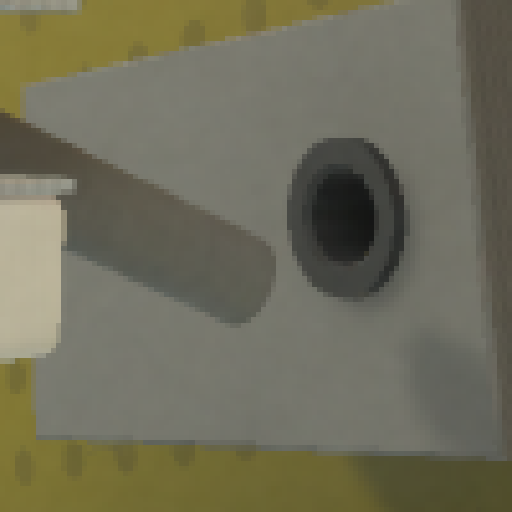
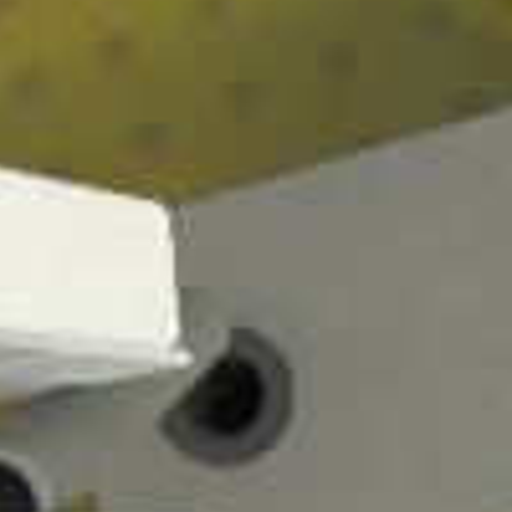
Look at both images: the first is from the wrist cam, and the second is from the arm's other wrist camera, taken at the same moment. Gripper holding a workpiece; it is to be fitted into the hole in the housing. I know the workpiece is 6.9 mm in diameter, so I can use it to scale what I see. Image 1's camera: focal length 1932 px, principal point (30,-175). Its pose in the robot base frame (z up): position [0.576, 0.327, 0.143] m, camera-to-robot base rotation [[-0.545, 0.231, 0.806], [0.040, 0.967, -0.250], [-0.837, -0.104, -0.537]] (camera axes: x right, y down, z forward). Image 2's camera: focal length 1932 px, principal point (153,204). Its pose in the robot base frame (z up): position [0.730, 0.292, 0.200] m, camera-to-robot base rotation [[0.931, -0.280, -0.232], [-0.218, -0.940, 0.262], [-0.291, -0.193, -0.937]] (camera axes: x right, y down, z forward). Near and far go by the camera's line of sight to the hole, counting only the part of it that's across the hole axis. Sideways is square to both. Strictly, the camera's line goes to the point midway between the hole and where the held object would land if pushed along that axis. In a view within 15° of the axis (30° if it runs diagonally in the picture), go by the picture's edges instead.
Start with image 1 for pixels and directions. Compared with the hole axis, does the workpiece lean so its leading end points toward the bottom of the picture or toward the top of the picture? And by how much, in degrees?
20 degrees down

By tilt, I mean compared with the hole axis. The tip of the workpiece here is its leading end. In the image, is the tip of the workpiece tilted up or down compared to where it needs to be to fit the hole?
down
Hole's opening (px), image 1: (338,217)
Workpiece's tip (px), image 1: (243,280)
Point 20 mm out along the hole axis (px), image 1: (132,218)
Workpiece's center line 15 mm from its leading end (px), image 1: (96,210)
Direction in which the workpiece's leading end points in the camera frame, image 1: [0.76, 0.45, 0.47]
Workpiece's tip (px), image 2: (189,326)
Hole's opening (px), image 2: (221,394)
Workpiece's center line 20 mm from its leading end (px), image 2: (122,387)
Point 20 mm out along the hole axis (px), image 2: (154,367)
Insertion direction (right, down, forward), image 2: [0.29, 0.19, 0.94]
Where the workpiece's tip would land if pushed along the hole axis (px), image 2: (218,340)
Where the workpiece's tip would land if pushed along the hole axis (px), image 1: (335,277)
